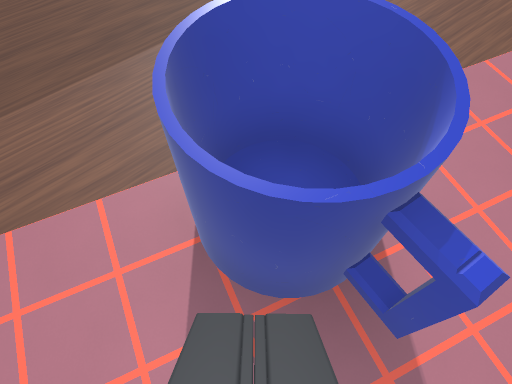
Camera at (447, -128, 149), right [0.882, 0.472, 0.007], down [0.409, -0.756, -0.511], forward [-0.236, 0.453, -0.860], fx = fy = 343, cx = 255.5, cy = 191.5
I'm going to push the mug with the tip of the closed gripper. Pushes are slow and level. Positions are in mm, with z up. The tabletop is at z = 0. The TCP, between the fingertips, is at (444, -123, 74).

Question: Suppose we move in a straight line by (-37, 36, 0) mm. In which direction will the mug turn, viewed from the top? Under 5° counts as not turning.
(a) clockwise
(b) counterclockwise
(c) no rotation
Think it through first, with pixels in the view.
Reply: The push goes from (253, 360) to (196, 158).
In the view, it goes mostly up.
The center of mass is at (300, 177). Projected to the push's height, it's at (316, 106).
The push's line passes left of the center of mass.
Pushing up, left of the center of mass, turns it clockwise.
Answer: a
